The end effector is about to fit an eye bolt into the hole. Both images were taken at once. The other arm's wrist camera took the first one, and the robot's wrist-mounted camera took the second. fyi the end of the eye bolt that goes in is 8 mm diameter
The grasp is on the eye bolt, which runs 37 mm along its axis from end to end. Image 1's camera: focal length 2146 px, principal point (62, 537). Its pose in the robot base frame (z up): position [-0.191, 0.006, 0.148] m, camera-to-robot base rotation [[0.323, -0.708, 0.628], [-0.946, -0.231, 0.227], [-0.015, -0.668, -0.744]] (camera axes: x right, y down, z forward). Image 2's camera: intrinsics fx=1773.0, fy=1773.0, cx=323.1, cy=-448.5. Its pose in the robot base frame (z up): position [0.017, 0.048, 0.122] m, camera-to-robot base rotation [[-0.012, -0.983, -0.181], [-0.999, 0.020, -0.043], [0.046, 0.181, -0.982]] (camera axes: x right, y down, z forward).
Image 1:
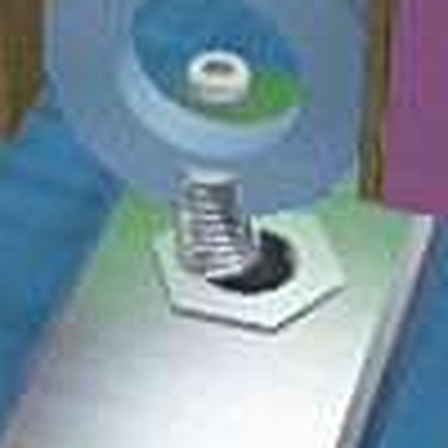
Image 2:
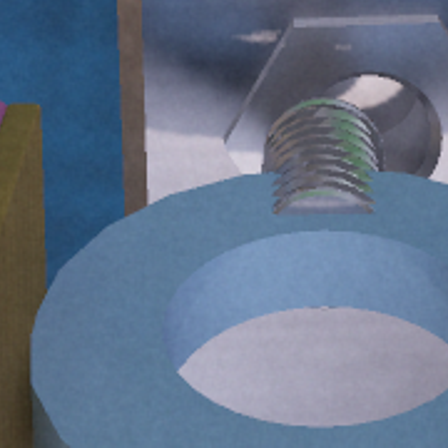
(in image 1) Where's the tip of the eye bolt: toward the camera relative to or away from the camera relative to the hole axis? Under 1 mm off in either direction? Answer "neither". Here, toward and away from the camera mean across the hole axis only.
neither
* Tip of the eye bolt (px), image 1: (216, 254)
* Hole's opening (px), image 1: (247, 260)
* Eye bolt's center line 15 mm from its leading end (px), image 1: (215, 122)
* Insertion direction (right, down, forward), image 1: [0.02, 0.67, 0.74]
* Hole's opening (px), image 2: (367, 141)
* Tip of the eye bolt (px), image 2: (323, 150)
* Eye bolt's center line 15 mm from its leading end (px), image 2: (323, 287)
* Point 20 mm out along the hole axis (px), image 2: (393, 329)
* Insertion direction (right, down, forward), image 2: [-0.05, -0.18, 0.98]
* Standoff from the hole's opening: 0.3 mm
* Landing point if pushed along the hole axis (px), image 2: (323, 148)
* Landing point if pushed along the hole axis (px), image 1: (216, 256)

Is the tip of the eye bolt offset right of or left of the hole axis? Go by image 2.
Left
